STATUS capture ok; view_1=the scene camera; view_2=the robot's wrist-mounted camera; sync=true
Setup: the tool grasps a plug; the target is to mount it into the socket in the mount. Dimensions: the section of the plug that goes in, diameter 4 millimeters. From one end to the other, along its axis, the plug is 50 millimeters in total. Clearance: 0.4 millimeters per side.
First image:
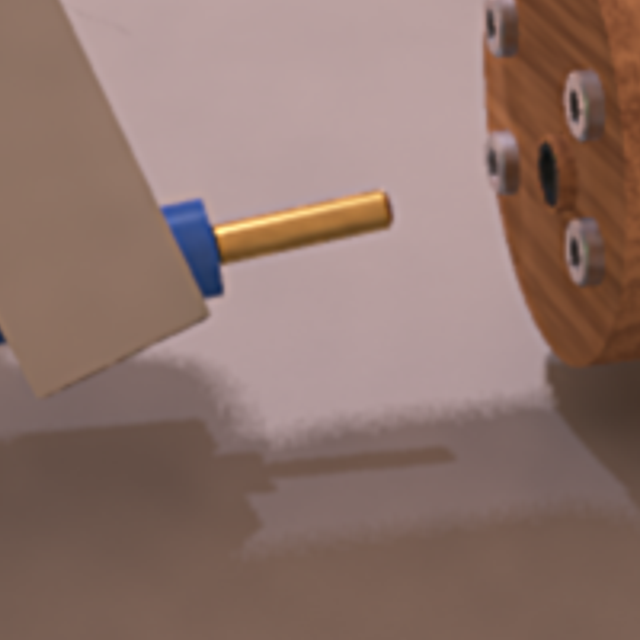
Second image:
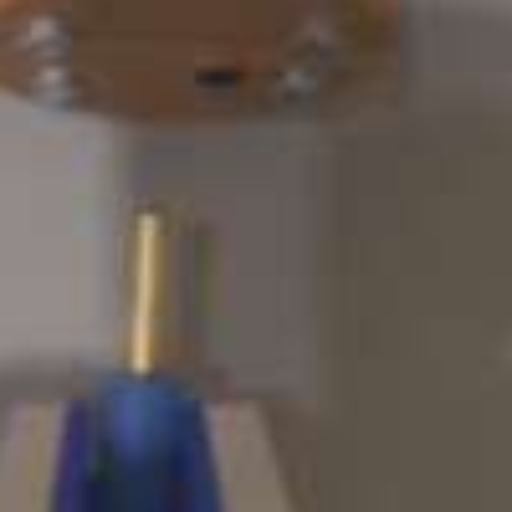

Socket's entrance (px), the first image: (548, 174)
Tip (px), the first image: (389, 208)
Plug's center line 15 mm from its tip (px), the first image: (241, 240)
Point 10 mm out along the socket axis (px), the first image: (450, 185)
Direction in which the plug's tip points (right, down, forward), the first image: [0.96, -0.24, 0.17]
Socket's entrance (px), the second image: (221, 76)
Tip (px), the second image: (150, 211)
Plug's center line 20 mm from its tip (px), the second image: (141, 393)
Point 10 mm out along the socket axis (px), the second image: (223, 165)
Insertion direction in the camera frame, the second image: [-0.01, -1.00, 0.00]
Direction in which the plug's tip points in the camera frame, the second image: [0.05, -0.99, -0.13]
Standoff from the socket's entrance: 14 mm
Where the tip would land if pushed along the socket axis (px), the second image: (148, 89)
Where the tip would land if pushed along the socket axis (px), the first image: (525, 193)

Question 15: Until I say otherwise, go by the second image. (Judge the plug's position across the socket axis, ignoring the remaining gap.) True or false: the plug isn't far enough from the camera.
False

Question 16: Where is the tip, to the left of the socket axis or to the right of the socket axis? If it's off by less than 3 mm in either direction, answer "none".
Left

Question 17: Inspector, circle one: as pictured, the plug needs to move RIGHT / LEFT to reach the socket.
Right

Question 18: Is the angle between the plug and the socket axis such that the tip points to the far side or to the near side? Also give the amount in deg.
7° to the near side

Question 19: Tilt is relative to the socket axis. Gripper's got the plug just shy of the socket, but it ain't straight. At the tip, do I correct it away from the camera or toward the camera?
Away
